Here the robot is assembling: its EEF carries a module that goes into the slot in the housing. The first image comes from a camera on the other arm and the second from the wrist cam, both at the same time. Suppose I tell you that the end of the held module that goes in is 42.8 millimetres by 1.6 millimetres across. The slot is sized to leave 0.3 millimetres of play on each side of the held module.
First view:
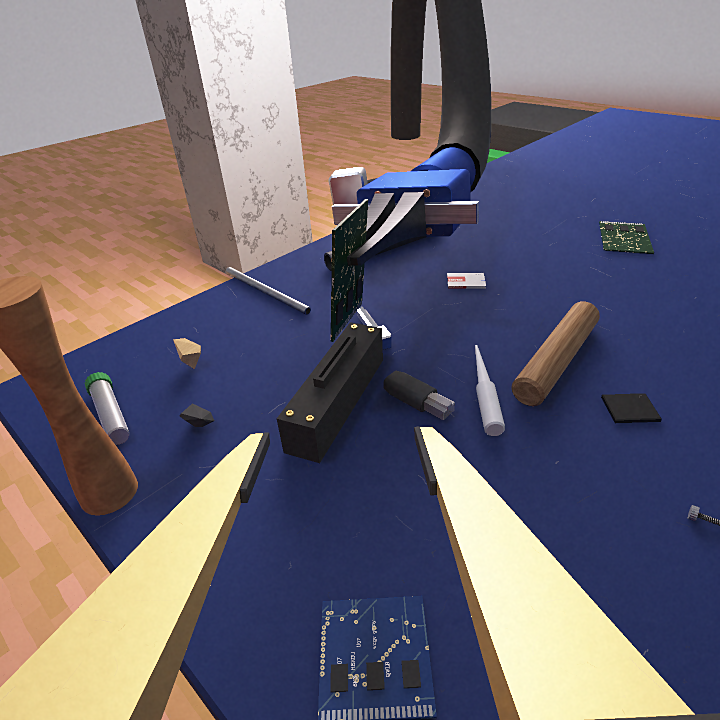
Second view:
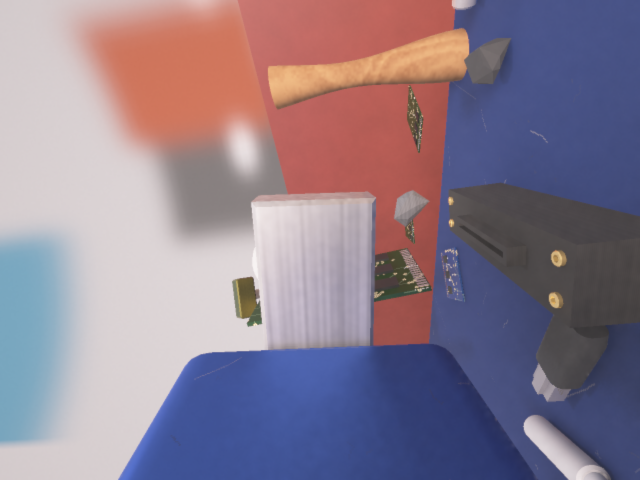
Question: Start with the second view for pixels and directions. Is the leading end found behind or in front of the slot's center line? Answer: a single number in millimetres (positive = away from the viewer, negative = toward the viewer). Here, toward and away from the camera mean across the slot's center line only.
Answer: -0.5
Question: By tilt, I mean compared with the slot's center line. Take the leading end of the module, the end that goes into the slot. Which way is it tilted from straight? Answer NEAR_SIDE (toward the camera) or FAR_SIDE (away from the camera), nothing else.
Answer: NEAR_SIDE
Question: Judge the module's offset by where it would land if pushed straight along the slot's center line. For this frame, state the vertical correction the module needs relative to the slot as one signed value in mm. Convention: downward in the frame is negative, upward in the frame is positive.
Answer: +8.8 mm
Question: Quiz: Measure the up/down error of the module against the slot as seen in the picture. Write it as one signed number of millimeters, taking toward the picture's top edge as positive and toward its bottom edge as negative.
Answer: -8.8 mm
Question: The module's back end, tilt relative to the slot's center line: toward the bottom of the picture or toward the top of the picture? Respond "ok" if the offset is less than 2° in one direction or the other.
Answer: down
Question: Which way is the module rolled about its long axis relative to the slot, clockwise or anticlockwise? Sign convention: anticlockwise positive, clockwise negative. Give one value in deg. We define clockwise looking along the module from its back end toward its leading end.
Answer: 0
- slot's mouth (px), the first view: (335, 356)
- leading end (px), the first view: (347, 322)
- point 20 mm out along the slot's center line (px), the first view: (332, 329)
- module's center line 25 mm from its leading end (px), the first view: (348, 285)
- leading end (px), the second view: (417, 265)
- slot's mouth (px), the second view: (477, 237)
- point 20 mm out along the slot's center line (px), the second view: (425, 242)
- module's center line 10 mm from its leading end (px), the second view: (393, 270)
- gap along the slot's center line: 24.4 mm
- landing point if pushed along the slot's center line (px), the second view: (481, 259)
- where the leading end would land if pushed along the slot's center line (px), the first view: (349, 355)
